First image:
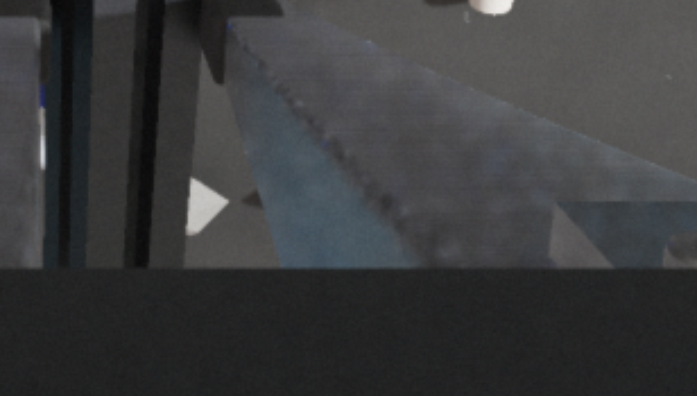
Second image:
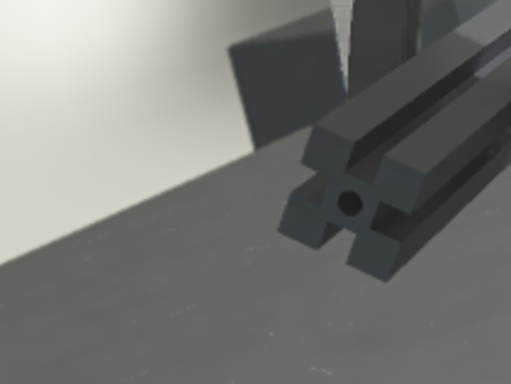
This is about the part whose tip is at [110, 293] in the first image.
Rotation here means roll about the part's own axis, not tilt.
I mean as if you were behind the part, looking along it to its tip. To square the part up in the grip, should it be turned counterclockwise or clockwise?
Clockwise

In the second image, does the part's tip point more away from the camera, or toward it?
Toward

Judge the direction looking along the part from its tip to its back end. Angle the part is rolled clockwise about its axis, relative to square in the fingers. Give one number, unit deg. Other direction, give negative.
21.7
